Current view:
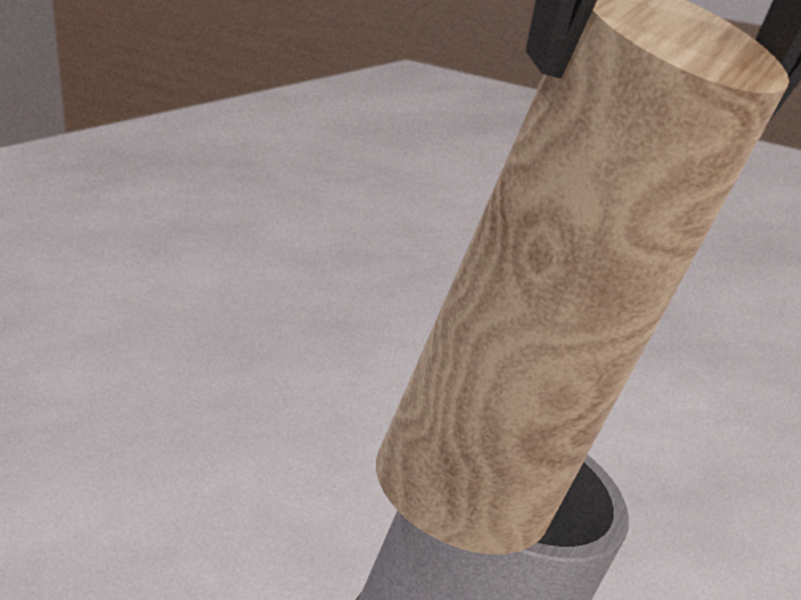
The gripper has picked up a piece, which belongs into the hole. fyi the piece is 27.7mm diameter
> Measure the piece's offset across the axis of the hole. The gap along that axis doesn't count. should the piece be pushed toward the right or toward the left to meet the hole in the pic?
toward the right
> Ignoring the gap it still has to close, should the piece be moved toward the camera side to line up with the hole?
No
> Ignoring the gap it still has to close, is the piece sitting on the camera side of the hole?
Yes
